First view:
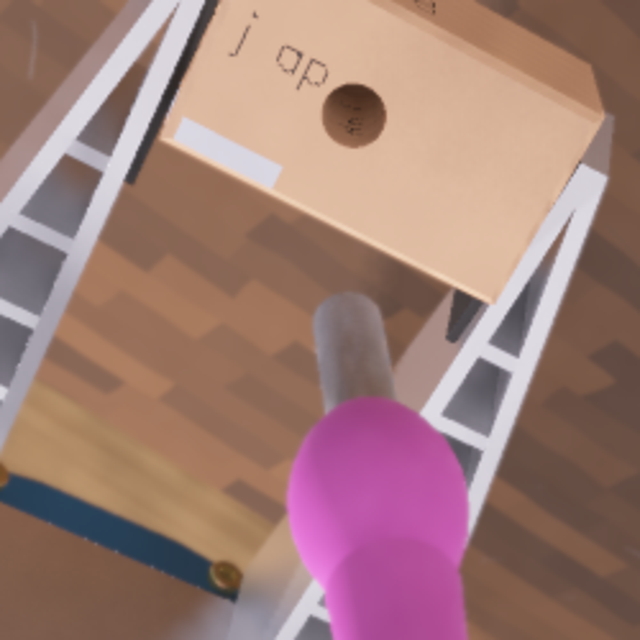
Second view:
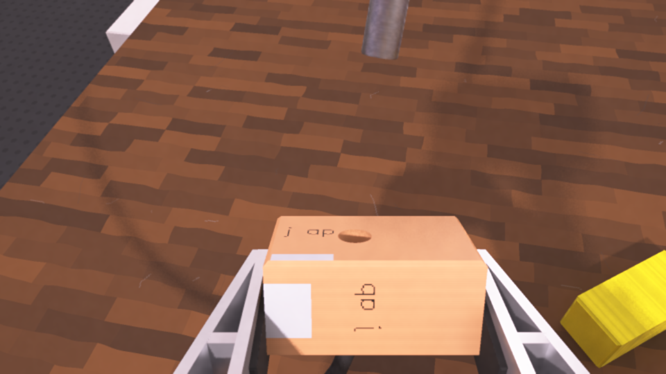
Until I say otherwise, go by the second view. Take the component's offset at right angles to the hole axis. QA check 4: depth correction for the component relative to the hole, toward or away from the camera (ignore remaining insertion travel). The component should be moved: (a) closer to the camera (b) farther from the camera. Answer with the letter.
b

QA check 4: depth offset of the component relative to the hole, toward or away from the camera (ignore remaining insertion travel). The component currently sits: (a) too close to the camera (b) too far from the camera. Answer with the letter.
a

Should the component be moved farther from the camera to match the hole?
Yes

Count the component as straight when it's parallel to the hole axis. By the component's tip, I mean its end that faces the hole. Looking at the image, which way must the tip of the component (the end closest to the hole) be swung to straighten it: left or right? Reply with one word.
right

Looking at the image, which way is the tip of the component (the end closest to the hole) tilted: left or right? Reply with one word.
left

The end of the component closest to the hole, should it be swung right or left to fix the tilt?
It should be swung right.

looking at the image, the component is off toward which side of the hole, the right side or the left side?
the right side

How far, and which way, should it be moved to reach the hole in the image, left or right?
3.2 mm left
